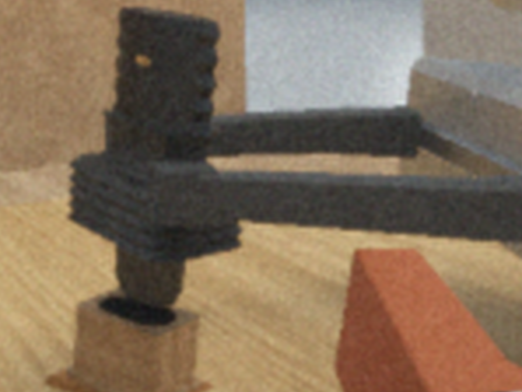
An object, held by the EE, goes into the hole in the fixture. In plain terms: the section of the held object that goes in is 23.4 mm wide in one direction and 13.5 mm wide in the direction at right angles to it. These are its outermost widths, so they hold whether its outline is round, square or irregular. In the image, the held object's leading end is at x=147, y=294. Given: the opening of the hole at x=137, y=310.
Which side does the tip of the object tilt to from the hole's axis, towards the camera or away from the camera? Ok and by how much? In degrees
Away, 1 degree
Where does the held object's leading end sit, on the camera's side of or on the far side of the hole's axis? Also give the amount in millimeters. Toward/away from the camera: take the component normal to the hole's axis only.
Unclear from this view: probably between 3.0 mm to the camera's side and 8.0 mm to the far side. A closer look or another angle would help.
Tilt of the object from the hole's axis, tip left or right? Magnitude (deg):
Left, 1 degree
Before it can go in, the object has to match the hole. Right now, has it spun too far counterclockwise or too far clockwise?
clockwise
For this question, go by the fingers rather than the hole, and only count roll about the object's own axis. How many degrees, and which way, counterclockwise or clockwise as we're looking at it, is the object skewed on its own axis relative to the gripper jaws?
26 degrees counterclockwise
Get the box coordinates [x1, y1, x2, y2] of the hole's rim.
[98, 295, 177, 326]
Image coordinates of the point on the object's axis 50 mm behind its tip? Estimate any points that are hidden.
x=160, y=123
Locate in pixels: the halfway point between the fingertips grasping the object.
x=126, y=164
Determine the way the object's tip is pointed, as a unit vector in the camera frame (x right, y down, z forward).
[-0.05, 0.93, 0.37]
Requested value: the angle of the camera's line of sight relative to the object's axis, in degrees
66 degrees
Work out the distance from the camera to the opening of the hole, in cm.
25.7 cm
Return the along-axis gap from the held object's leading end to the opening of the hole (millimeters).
4.4 mm
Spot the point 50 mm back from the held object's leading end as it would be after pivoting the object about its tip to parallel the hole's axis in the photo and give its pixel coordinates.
x=156, y=122
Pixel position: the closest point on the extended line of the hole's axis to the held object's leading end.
x=137, y=295
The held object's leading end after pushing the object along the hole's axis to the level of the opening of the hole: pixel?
x=146, y=308
